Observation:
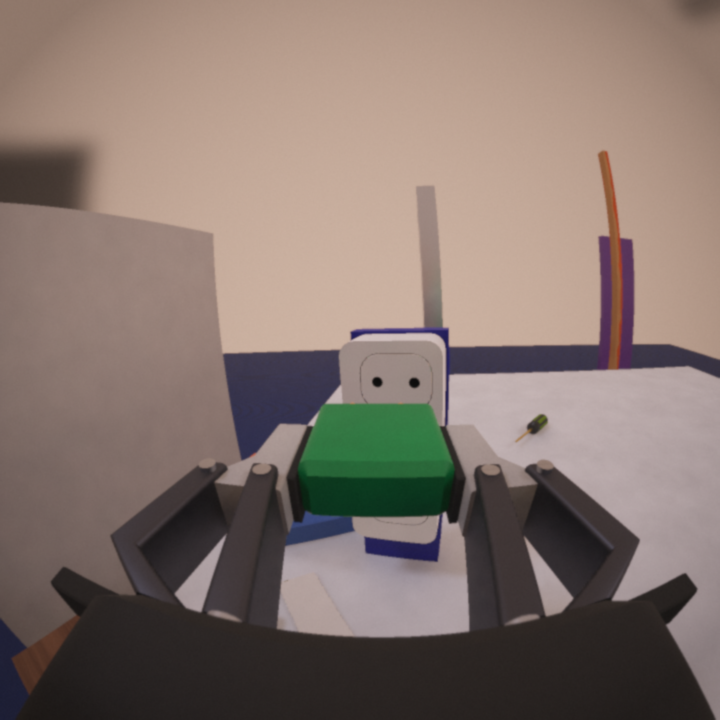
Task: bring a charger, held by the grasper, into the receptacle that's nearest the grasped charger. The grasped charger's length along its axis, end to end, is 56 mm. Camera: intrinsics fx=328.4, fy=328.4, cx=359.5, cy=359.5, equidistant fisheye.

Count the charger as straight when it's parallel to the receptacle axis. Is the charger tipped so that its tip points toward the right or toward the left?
Its tip points toward the left.
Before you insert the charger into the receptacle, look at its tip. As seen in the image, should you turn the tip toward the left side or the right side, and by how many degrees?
The right side, 14 degrees
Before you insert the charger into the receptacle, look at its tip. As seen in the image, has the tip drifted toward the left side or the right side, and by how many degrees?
The left side, 14 degrees
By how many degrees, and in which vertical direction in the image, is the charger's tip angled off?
3° up
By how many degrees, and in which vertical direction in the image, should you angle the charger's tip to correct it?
3° down
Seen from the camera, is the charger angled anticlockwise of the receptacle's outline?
No
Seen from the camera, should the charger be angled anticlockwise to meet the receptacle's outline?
Yes
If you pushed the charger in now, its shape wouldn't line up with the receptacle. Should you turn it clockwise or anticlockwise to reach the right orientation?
Turn it anticlockwise.
